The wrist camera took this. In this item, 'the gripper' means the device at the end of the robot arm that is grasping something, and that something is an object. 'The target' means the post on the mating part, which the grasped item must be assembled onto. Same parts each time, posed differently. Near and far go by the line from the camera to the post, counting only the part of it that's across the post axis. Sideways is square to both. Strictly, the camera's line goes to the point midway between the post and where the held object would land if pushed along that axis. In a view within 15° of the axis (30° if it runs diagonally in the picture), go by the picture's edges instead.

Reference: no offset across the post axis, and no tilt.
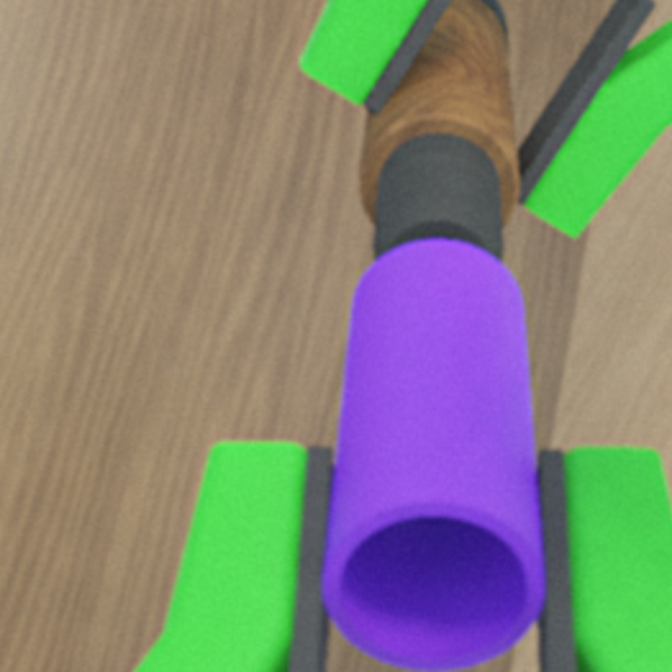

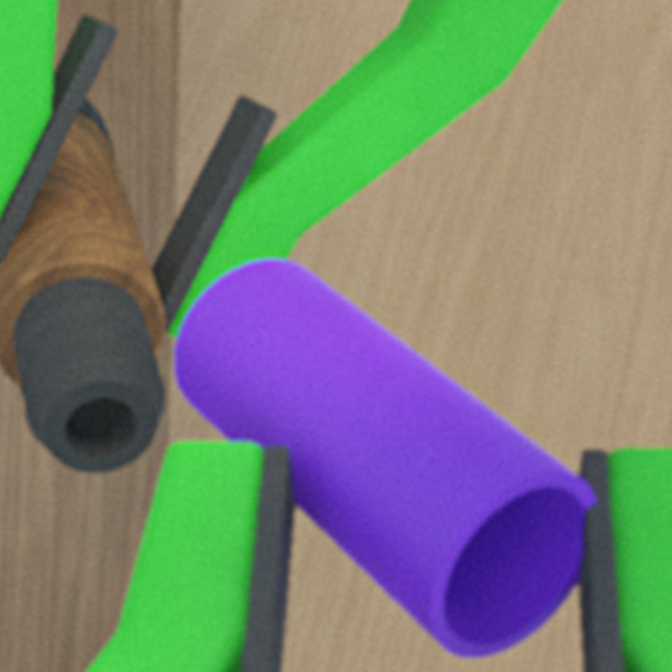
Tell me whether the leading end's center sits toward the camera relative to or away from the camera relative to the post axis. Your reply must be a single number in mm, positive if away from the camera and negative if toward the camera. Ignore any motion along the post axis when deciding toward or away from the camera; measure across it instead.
-8
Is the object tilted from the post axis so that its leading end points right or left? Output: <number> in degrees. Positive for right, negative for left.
-19
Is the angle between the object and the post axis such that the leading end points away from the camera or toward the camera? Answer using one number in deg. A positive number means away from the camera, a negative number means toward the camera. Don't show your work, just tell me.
-3
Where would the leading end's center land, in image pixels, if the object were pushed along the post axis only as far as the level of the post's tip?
(243, 320)

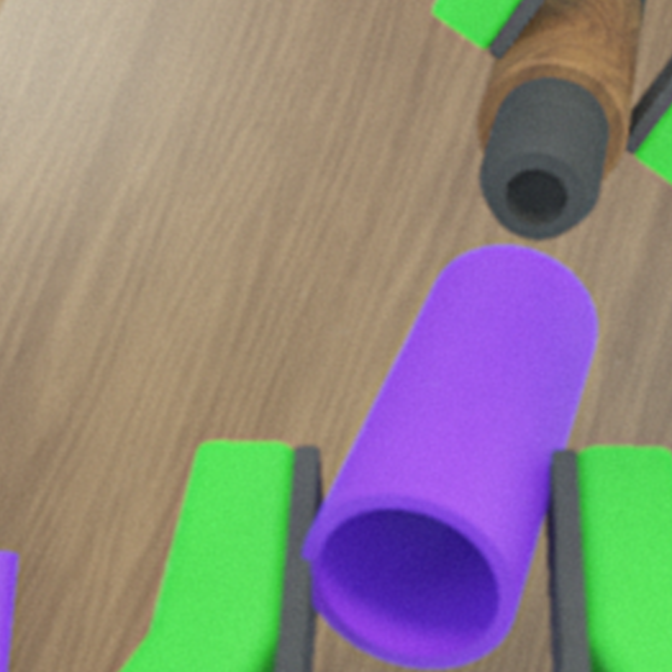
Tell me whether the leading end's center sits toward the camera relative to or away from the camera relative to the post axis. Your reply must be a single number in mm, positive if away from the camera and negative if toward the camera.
2
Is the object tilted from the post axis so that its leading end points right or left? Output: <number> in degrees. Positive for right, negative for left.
5
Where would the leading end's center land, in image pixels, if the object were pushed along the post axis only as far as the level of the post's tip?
(536, 212)

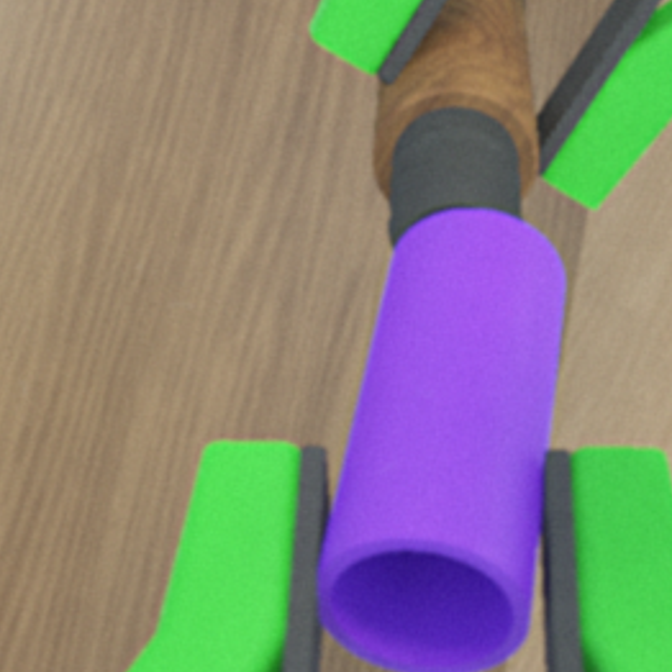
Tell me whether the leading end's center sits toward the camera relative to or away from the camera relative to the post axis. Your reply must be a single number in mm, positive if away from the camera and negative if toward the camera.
-1
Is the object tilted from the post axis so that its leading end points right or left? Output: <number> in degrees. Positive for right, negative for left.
7
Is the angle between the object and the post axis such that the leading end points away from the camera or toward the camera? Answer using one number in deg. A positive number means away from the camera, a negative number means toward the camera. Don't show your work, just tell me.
-6
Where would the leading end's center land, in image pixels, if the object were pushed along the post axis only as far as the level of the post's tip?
(476, 245)

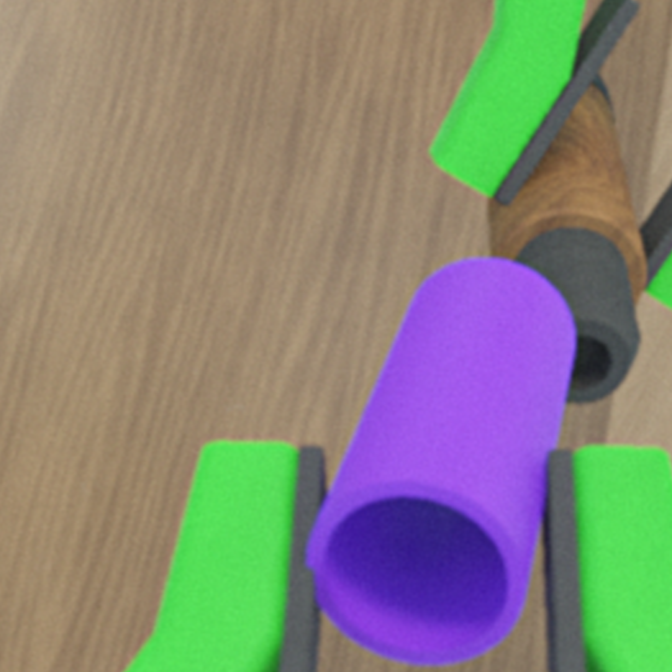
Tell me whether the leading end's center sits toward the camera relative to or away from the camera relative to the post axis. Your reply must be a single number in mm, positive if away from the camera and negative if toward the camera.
-12
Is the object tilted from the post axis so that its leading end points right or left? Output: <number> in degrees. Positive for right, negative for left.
9
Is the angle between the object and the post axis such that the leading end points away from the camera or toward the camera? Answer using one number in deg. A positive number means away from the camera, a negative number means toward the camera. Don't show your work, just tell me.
6
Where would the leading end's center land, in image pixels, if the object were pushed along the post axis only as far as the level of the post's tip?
(488, 286)

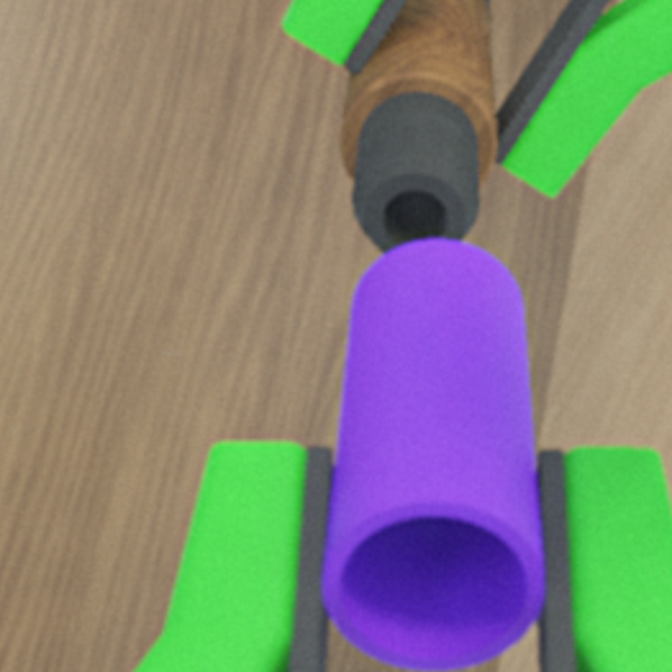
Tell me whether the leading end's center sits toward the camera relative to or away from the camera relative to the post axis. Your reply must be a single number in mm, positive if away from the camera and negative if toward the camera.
3
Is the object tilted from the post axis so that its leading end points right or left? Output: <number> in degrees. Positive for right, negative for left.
0
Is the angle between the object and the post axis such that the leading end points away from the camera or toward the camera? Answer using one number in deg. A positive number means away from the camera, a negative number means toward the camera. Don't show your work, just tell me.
0
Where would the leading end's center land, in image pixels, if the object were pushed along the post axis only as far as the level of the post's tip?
(438, 240)

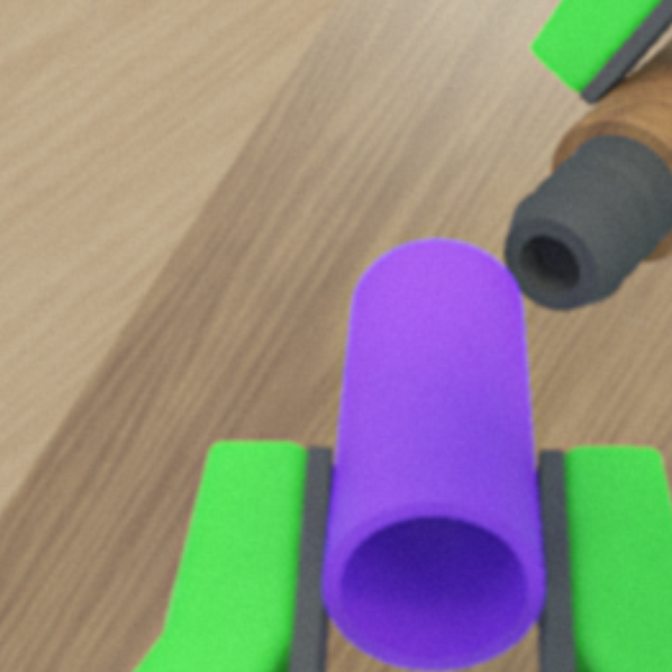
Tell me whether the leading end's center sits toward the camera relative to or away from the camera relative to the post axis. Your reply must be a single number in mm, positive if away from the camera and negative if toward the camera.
4
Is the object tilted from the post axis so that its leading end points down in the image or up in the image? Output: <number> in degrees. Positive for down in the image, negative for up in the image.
-22
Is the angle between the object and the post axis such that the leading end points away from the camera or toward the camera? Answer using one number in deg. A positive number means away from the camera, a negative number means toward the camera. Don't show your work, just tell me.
20
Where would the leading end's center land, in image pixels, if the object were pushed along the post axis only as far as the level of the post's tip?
(501, 252)

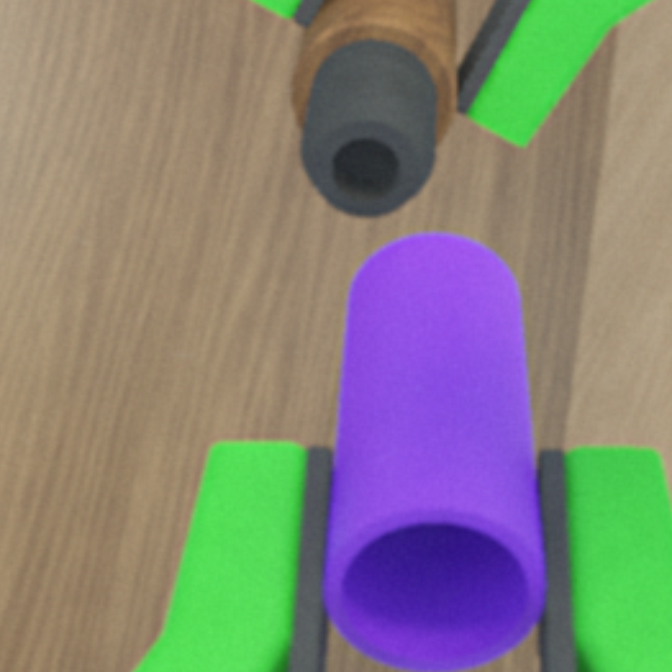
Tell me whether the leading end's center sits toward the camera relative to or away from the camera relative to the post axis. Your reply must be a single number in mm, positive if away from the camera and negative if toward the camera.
11
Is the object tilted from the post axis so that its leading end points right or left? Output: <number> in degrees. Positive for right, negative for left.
-1
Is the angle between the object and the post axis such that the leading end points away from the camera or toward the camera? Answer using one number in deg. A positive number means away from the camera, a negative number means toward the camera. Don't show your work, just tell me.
-2
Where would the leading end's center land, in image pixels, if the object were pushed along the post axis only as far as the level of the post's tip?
(434, 261)
